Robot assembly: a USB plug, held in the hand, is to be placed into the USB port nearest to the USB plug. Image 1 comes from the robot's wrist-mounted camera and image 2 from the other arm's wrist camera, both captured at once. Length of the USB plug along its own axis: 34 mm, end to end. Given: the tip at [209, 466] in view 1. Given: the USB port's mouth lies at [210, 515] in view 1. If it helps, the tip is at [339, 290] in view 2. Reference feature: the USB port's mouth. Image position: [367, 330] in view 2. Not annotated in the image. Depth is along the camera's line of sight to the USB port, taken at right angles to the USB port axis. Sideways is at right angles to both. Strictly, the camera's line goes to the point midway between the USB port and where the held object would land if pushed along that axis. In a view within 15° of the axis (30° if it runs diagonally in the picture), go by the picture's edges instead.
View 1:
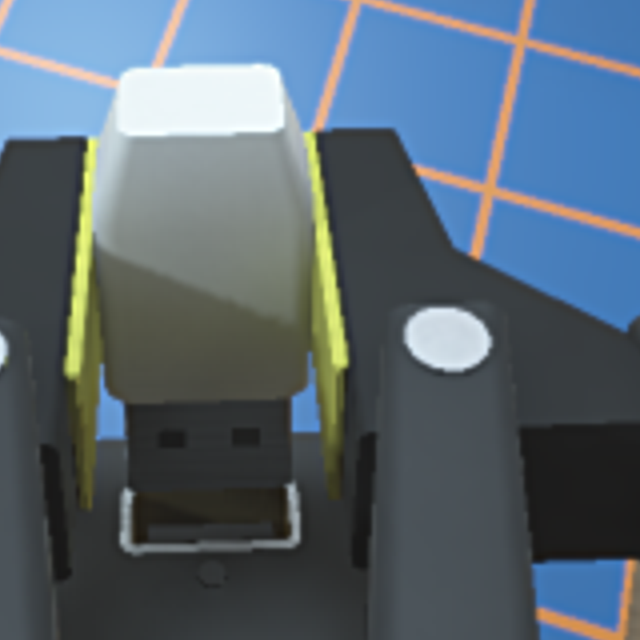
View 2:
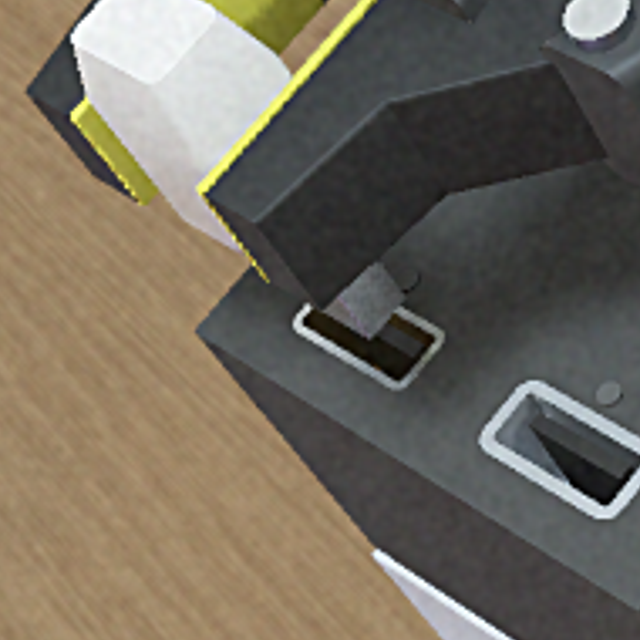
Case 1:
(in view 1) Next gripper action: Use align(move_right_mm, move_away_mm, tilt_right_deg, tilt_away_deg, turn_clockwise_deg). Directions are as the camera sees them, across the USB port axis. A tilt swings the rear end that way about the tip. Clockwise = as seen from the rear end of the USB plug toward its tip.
align(0.0, 0.1, 0, 0, 0)
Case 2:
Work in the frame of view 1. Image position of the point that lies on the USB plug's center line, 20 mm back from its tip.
[204, 264]
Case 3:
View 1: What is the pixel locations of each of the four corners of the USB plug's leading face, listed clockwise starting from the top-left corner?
[130, 444], [287, 439], [291, 488], [128, 494]
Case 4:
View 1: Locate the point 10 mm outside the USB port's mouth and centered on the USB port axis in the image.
[208, 424]
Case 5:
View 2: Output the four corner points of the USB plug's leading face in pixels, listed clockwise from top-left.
[308, 241], [408, 298], [372, 341], [272, 282]
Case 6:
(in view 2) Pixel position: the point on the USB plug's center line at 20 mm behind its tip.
[228, 141]
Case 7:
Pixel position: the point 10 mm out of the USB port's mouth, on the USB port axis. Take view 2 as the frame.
[315, 261]
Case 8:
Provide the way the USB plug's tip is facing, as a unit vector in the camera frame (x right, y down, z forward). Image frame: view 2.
[0.40, 0.58, 0.71]
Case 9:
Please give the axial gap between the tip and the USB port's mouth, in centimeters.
0.57
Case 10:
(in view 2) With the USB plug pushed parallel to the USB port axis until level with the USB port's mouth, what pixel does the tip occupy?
[368, 329]
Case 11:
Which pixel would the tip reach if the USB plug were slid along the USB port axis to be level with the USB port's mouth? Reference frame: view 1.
[210, 516]
